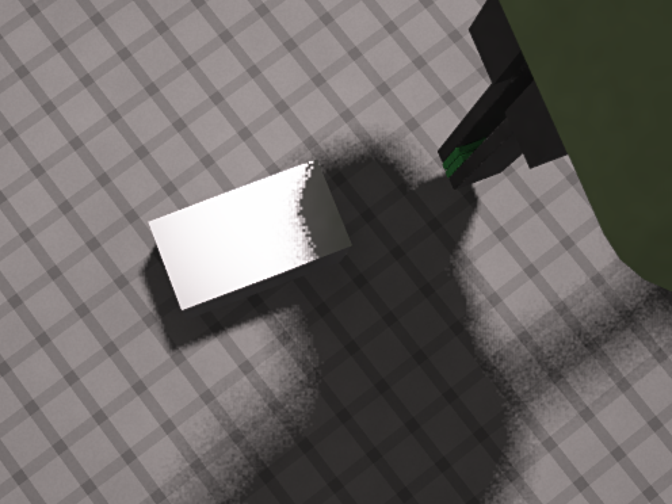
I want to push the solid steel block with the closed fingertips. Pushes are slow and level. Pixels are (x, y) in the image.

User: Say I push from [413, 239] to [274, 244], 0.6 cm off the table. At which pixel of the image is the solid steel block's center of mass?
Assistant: [249, 242]

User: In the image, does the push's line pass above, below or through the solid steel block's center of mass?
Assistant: Through it

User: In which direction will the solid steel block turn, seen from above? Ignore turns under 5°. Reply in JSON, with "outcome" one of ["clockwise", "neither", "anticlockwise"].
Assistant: {"outcome": "neither"}
